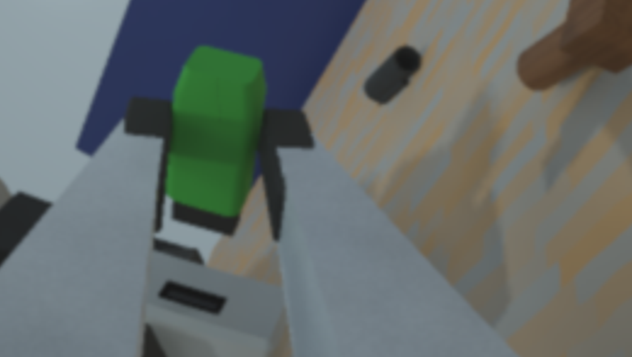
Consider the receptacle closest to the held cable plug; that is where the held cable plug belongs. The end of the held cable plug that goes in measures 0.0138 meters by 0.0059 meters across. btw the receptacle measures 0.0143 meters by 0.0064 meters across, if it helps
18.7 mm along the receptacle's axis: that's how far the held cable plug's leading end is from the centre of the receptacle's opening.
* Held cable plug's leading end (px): (205, 220)
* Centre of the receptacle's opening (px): (192, 297)
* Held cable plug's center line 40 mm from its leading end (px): (223, 69)
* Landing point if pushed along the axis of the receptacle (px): (199, 282)
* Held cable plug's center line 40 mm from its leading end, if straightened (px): (221, 58)
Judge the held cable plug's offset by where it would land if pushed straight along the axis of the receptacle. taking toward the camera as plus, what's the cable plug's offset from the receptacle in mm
-5.4 mm
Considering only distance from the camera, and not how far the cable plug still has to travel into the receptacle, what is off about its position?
It is too far from the camera
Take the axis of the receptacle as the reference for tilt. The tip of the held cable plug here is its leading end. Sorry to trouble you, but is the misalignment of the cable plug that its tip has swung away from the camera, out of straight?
Yes
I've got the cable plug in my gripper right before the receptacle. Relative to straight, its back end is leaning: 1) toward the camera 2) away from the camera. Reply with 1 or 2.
1
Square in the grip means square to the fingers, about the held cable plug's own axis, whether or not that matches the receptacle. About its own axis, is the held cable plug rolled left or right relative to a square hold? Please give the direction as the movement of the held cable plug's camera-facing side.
Left
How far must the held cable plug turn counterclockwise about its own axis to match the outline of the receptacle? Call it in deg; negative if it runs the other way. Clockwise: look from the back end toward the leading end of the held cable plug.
-2.3
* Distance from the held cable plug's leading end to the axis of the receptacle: 5.5 mm
